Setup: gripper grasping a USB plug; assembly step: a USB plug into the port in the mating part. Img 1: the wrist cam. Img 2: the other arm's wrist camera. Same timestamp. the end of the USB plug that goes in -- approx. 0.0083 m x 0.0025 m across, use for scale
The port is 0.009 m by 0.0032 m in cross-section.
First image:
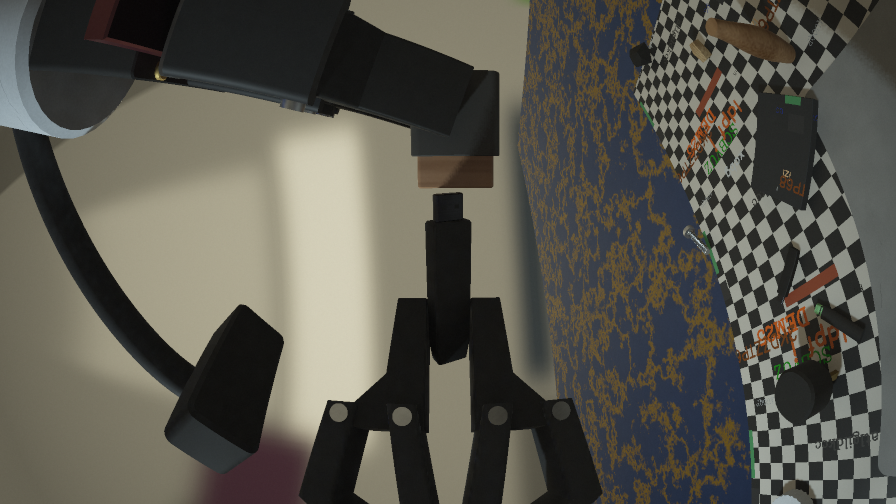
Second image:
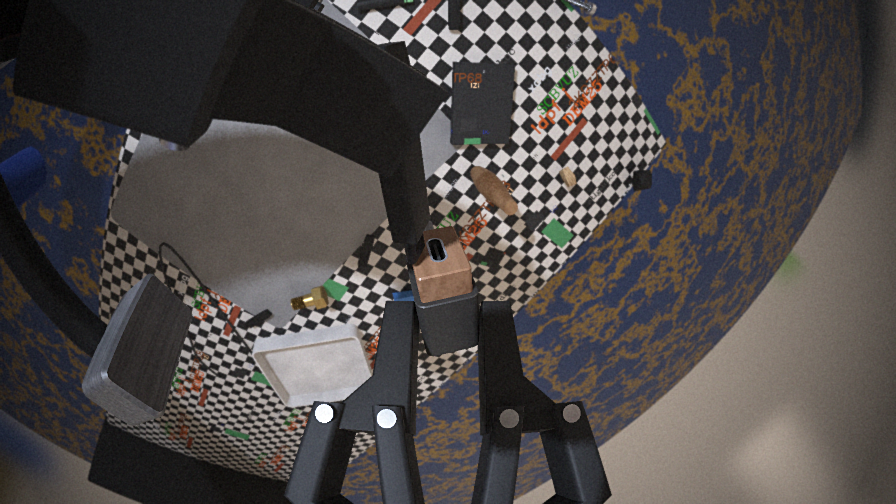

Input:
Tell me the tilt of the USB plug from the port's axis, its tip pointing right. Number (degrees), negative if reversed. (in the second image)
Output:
0.0
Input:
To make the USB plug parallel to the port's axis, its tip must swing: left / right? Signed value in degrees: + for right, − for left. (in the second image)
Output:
0.0
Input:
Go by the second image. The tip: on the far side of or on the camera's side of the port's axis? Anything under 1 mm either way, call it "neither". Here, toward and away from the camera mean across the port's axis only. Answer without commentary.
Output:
Camera's side
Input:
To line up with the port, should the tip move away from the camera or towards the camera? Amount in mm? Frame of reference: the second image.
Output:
2.4 mm away
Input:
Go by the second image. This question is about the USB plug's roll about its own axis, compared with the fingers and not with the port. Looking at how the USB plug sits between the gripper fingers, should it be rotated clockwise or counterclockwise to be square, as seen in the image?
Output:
Counterclockwise
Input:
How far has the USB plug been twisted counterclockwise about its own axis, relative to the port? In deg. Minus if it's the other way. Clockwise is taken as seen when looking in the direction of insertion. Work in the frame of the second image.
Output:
-27.8
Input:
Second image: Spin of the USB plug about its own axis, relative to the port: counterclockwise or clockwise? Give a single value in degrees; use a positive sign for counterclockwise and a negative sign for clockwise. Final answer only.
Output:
-27.8
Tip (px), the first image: (448, 193)
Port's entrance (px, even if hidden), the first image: (455, 185)
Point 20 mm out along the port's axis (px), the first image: (455, 257)
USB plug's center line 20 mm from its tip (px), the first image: (448, 268)
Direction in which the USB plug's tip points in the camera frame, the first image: [-0.01, -0.96, -0.29]
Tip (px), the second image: (416, 254)
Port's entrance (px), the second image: (436, 249)
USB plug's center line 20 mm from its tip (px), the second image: (403, 180)
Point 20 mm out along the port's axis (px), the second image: (427, 177)
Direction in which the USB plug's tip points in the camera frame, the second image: [0.08, 0.78, 0.62]
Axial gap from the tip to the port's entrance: 1.4 mm
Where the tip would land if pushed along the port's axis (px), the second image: (417, 258)
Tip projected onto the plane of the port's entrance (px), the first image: (447, 187)
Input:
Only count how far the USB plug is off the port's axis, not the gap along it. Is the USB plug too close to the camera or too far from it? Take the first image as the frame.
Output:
Too close
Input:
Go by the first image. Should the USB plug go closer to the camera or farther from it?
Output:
Farther
